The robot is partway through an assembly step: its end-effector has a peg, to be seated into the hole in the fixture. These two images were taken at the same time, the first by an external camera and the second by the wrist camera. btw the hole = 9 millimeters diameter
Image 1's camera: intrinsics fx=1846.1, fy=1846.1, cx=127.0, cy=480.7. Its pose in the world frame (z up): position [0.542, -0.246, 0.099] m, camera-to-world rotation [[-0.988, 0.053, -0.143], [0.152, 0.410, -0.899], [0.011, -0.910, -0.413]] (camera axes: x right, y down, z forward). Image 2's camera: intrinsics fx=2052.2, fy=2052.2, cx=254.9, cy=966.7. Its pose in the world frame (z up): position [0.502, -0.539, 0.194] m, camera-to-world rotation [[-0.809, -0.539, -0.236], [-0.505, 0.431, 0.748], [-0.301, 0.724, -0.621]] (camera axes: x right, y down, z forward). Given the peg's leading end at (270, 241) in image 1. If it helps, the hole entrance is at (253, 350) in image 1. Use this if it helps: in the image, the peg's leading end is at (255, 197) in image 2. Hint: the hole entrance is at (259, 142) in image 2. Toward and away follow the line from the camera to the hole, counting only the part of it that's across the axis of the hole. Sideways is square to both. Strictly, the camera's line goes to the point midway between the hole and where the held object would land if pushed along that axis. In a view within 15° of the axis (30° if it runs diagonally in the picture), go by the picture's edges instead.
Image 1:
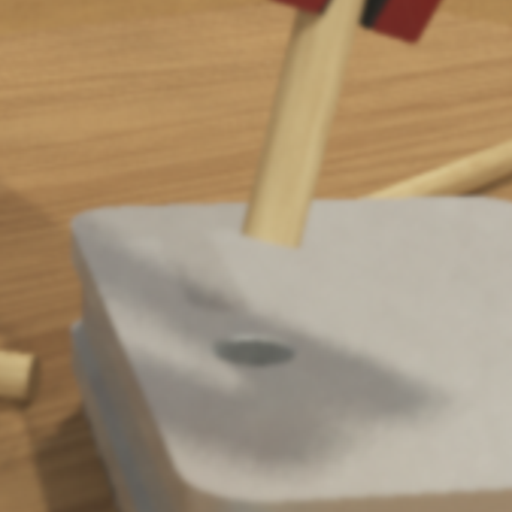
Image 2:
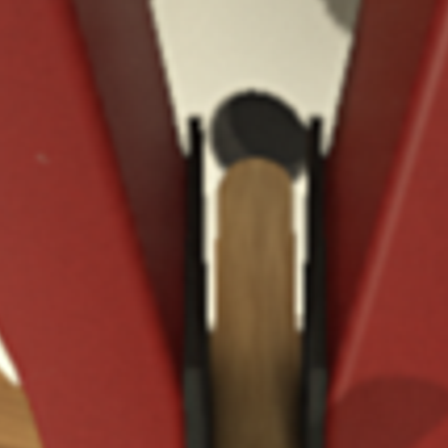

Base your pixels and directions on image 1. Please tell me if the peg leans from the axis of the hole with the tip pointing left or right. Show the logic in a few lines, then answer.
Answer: Tip at (270, 241)
20 mm back along its center line: (316, 59)
If it were straight, that would be at (278, 58)
The difference has a component of 38.5 px right
At about 9.4 px/mm, that's 38.5 / 9.4 = 4.1 mm
Its tail end leans asin(4.1 / 20) = 12° that way, so its tip points left
Final answer: left
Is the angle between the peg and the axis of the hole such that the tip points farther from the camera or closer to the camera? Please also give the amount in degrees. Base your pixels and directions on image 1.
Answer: closer, 13 degrees
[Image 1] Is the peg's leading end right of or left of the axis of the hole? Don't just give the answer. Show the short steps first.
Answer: Tip at (270, 241), hole at (253, 350)
Gap along the axis ≈ 11.6 mm
Pushed straight in, it lands at (265, 340)
Its miss has a component of 11.4 px right
Scale that way ≈ 8.96 px/mm
Offset = 11.4 / 8.96 = 1.3 mm
Final answer: right
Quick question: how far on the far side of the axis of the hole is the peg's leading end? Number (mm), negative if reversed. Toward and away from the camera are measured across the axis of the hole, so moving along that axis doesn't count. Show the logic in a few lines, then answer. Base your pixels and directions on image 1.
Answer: Image 1: tip at (270, 241), hole at (253, 350)
Image 2: tip at (255, 197), hole at (259, 142)
Let g be the gap along the axis, d the offset away from image 1's camera, and s the offset to the right in image 1
s ≈ 1.3 mm
In image 1 it looks 12.1 mm out along the axis: 0.94 g + 0.35 d = 12.1
In image 2 it looks 3.7 mm out along the axis: 0.53 g - 0.82 d + 0.22 s = 3.7
Solving: g = 11.6 mm, d = 3.4 mm
Final answer: +3.4
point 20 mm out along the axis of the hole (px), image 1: (261, 174)
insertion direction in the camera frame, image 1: [-0.01, 0.91, 0.41]
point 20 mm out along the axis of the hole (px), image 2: (186, 257)
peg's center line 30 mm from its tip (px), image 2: (255, 400)
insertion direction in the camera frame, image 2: [0.30, -0.72, 0.62]
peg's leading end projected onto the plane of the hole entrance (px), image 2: (295, 132)
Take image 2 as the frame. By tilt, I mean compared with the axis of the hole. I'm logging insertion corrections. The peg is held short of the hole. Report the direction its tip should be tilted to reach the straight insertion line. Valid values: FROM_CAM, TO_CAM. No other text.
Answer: TO_CAM
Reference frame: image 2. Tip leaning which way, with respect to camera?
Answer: Away from the camera.
